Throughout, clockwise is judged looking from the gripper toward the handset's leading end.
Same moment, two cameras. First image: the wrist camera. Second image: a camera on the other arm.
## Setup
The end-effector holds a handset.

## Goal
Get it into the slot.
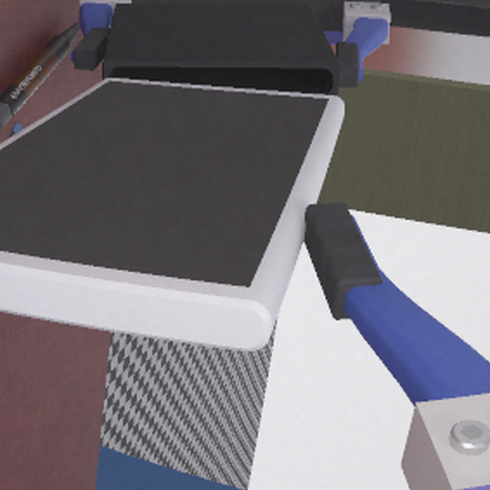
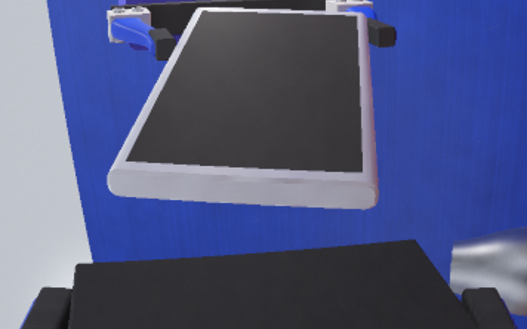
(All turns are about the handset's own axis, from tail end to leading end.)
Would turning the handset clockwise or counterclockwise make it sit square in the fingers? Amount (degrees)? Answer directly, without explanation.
Counterclockwise, 2°
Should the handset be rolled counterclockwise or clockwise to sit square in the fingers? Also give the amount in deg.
Counterclockwise, 2°
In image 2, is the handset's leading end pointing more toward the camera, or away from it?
Toward
